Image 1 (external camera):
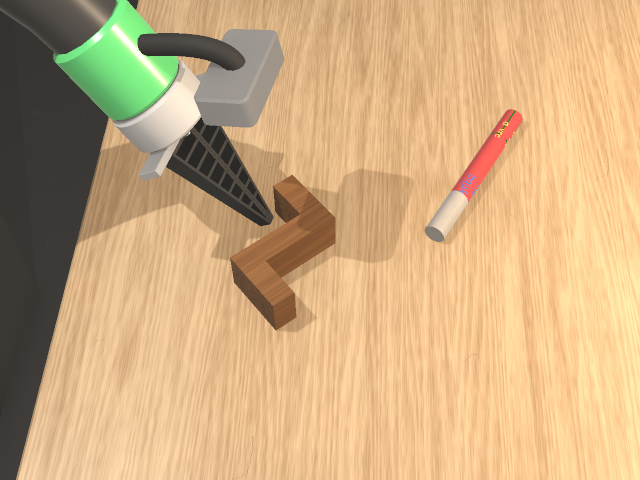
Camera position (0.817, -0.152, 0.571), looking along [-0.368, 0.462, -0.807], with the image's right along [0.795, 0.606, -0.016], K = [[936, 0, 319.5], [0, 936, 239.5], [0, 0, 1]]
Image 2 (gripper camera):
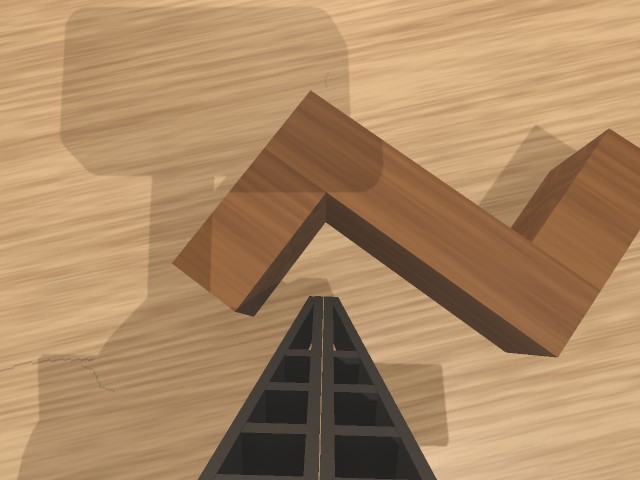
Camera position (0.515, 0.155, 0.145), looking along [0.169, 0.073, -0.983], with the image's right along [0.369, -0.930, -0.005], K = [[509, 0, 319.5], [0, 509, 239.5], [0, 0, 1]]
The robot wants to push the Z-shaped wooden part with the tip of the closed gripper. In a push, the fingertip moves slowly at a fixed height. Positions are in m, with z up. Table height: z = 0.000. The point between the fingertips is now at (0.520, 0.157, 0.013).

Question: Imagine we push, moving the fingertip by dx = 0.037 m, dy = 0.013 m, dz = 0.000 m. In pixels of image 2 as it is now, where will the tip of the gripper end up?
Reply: (329, 167)

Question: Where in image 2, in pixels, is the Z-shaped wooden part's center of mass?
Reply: (415, 231)

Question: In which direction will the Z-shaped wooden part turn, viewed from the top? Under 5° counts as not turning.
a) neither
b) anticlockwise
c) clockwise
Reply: c
